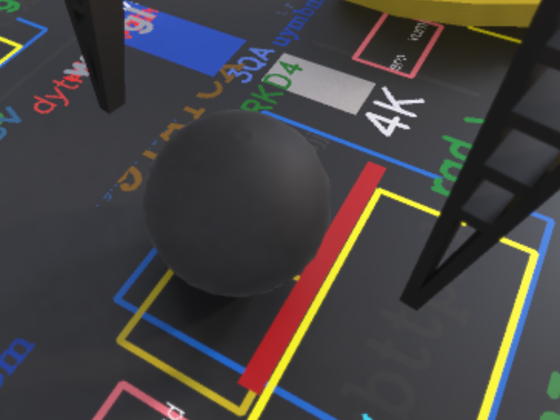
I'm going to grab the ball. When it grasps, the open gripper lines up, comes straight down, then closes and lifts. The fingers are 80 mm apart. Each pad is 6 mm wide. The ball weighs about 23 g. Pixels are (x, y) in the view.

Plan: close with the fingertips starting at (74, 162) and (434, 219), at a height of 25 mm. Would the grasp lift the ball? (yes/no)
yes
